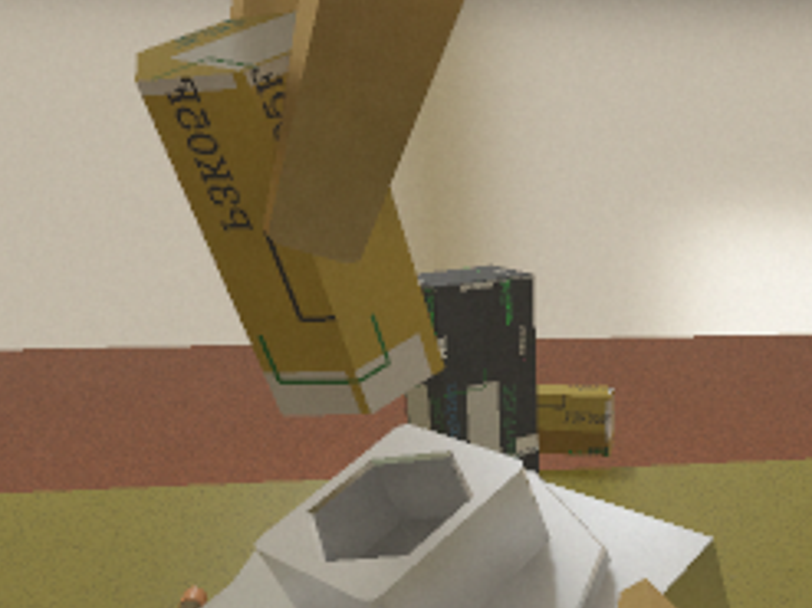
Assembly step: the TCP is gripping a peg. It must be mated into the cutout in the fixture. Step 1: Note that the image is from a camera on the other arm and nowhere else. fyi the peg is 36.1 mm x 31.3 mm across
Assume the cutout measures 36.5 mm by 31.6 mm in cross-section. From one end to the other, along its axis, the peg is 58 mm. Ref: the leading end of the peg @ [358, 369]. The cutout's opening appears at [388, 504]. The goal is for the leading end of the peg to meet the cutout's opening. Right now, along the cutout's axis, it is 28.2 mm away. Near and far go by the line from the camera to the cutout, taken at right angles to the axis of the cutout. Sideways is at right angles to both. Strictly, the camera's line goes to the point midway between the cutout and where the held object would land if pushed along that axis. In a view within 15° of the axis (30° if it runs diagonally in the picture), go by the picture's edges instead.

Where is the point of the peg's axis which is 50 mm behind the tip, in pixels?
[257, 95]

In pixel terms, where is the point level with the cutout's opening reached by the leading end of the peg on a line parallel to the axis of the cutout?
[412, 482]

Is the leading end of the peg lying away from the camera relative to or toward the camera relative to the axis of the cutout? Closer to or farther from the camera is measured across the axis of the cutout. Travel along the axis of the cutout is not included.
away

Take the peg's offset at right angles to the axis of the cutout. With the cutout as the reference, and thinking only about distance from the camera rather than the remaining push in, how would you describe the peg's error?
Further from the camera than the target

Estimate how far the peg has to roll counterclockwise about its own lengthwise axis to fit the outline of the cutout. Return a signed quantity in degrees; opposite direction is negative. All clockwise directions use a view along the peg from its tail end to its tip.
+3

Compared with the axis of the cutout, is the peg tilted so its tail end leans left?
no

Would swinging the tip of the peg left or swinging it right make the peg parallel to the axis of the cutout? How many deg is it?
right, 5°

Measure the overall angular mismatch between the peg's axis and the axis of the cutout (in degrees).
5°
